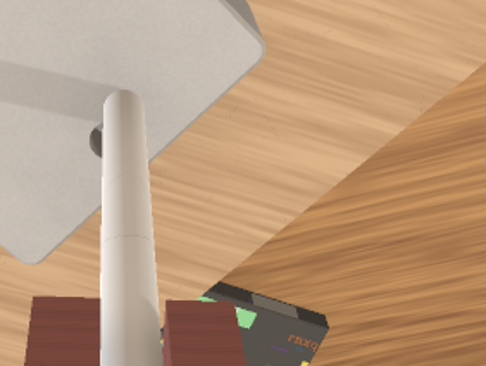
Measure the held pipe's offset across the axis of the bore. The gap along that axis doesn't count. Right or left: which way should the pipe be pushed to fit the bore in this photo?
It should be pushed to the left.

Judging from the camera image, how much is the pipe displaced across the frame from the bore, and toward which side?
3.2 mm toward the right

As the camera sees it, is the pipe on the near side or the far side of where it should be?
the near side

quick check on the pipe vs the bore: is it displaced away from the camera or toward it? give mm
toward the camera, 7.7 mm
